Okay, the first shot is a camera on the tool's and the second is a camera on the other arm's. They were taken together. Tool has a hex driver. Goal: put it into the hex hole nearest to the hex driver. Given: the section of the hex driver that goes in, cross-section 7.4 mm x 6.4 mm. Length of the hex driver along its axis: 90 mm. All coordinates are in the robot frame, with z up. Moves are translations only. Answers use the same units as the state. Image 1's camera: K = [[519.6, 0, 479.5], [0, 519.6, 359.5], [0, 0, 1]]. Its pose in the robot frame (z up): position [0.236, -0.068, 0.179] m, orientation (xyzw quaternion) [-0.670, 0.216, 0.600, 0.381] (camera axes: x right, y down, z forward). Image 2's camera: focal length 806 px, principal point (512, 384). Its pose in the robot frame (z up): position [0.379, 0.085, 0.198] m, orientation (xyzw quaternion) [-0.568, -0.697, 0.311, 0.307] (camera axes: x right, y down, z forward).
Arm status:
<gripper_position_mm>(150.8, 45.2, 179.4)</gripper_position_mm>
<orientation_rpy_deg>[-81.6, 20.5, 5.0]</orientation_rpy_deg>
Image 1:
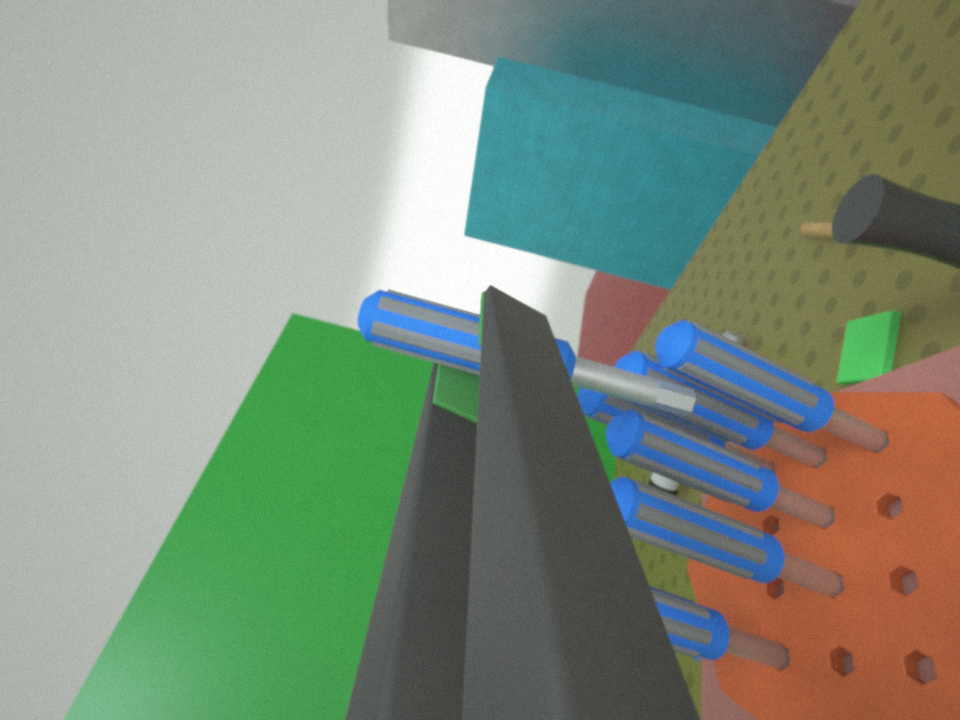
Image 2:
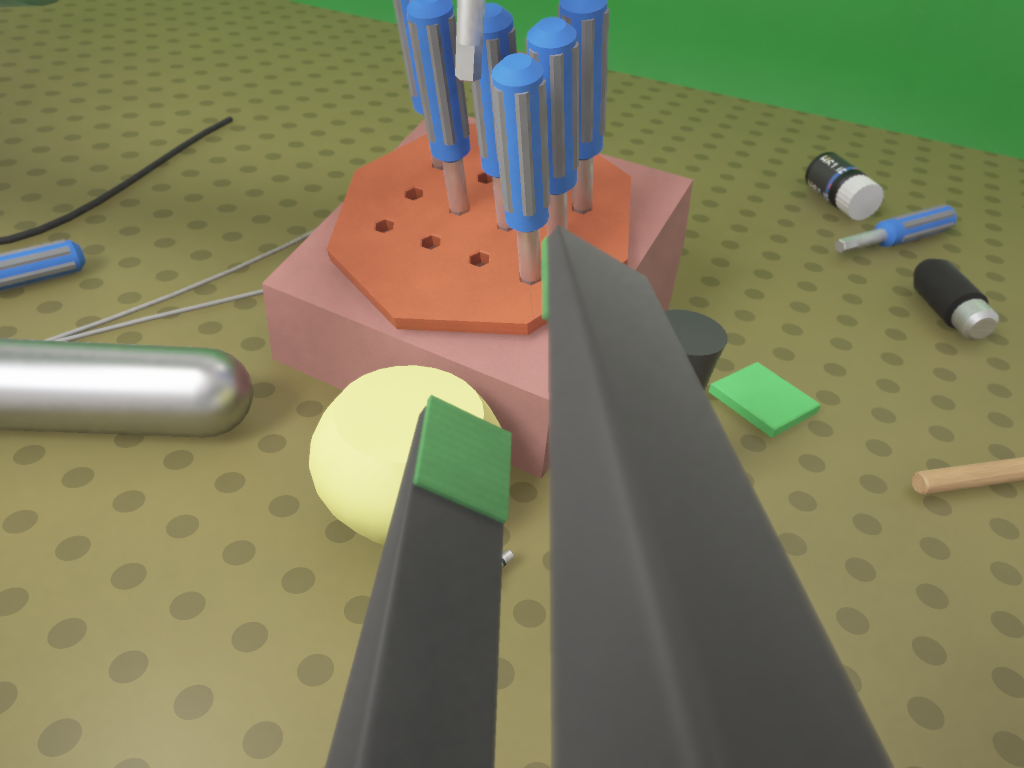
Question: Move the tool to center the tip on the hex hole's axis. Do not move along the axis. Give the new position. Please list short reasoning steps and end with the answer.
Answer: Now at (150.8, 45.2, 179.4)
Move by (-1.6, -4.0, 0.0)
x: 150.8 - 1.6 = 149.2
y: 45.2 - 4.0 = 41.2
z: 179.4 + 0.0 = 179.4
So: (149.2, 41.2, 179.4)
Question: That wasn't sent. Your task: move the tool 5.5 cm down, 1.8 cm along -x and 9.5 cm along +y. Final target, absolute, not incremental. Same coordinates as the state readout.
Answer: (132.8, 140.2, 124.4)
